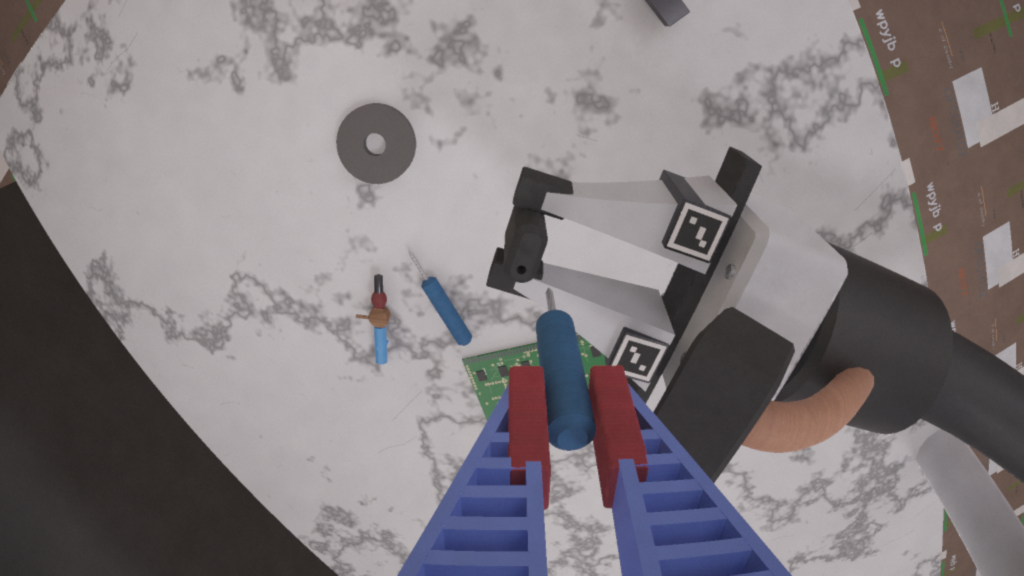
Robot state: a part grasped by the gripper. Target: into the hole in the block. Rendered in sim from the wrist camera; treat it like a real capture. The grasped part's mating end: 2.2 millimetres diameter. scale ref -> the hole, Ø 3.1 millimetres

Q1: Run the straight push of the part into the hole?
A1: No. Move the part 7.6 mm left and 0.7 mm to the near side. Then slide it straight in.
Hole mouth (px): x=521, y=269
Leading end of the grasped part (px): x=548, y=287
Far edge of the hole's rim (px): x=521, y=274
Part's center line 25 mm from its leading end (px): x=555, y=332
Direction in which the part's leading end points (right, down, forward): [-0.02, -0.45, 0.89]
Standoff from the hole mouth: 11.8 mm
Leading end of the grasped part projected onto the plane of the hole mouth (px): x=546, y=269
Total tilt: 1 degree
